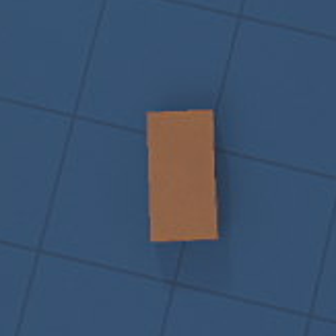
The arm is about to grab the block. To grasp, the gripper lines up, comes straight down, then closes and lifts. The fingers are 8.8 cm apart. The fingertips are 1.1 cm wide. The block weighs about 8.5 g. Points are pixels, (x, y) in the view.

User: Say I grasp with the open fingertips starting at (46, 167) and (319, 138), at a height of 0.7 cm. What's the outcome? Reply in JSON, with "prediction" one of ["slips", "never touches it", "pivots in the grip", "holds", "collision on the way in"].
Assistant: {"prediction": "holds"}
